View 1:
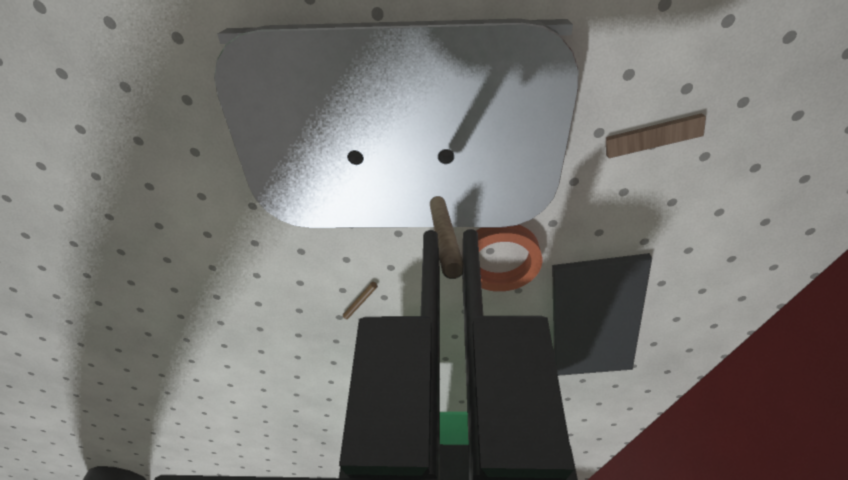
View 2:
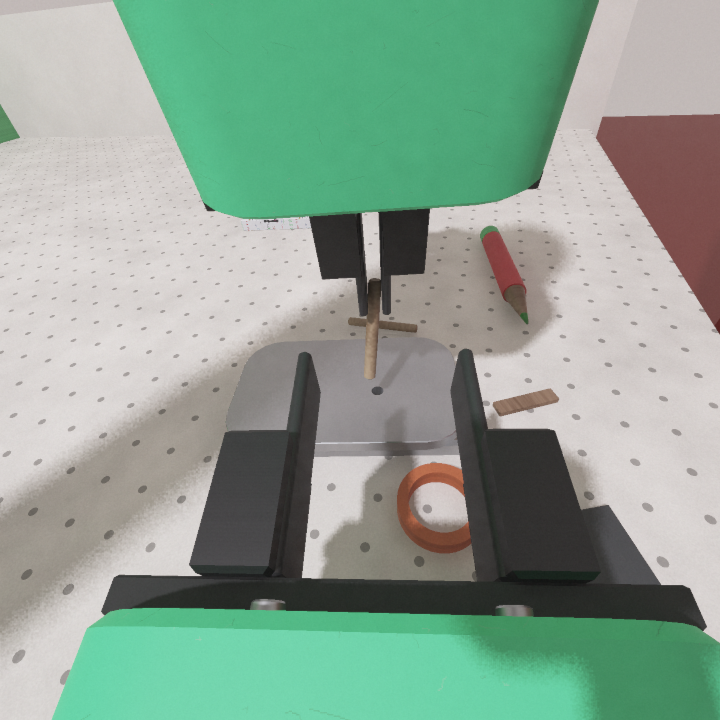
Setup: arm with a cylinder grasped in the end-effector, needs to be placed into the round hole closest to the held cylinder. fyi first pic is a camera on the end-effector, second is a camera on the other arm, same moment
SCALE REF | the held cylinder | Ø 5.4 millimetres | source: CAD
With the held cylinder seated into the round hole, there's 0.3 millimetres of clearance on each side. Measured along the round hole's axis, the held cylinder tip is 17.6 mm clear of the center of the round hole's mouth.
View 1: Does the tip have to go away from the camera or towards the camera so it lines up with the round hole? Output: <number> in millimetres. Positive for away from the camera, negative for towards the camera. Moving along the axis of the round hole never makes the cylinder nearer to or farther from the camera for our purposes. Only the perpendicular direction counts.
-8
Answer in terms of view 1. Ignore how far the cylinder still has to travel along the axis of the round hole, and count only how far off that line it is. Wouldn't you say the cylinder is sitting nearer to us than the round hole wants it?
No
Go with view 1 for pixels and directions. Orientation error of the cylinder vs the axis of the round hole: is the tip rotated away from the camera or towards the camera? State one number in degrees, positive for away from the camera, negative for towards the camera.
14.0
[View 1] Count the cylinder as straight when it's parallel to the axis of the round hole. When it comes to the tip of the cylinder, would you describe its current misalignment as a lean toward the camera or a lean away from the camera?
Away
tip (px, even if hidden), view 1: [437, 202]
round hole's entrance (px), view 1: [446, 156]
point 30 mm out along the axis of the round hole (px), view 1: [446, 204]
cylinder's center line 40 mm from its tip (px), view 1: [450, 258]
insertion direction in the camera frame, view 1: [0.04, -0.63, 0.78]
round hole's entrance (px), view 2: [377, 390]
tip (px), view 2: [369, 377]
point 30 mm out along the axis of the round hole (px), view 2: [374, 345]
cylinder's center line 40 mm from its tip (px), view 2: [374, 294]
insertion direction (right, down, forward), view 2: [0.07, 0.74, 0.67]
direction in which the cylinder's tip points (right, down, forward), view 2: [-0.04, 0.88, 0.48]
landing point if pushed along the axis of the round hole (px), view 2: [371, 402]
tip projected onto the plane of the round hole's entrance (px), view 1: [438, 175]
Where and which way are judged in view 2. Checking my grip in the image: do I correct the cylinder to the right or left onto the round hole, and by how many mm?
Right, 3 mm
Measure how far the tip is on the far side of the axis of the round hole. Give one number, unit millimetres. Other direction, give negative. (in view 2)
-8
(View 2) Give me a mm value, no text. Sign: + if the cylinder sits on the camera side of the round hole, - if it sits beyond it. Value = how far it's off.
8
